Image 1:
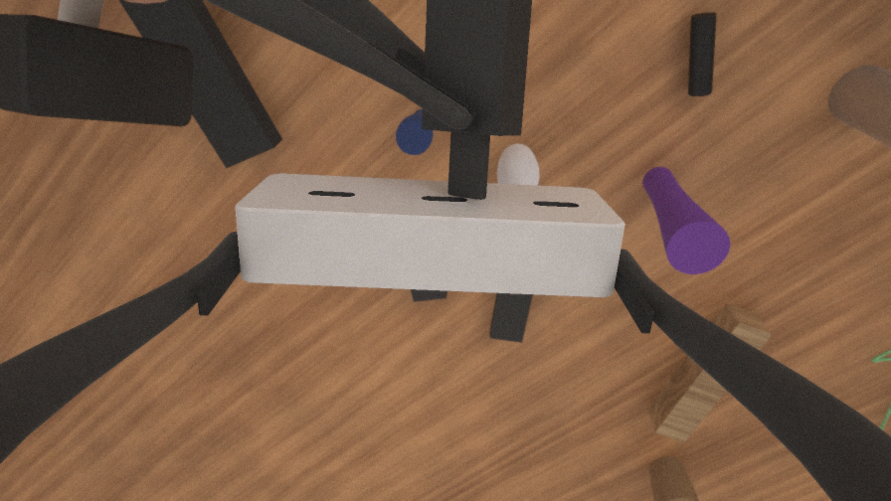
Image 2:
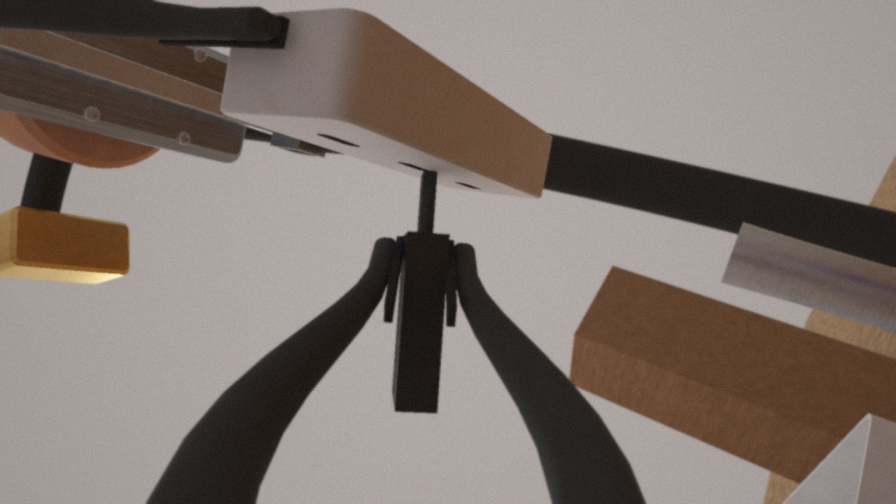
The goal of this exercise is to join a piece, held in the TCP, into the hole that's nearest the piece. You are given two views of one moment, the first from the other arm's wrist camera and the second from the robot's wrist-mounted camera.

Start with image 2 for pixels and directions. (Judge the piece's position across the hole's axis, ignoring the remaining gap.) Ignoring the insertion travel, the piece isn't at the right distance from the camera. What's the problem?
It's too far from the camera.
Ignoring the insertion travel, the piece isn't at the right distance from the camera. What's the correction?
Bring it closer to the camera.
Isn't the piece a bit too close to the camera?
No
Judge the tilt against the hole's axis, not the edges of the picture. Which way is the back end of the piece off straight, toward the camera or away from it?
Toward the camera, by 4°.
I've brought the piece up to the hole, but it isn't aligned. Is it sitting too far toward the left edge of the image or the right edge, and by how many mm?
The right edge, 4.1 mm
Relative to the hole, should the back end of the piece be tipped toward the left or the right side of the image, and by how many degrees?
Toward the left side, 6 degrees
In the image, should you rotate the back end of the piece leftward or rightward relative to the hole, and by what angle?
Leftward, 6°
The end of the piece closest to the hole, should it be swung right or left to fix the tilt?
It should be swung right.
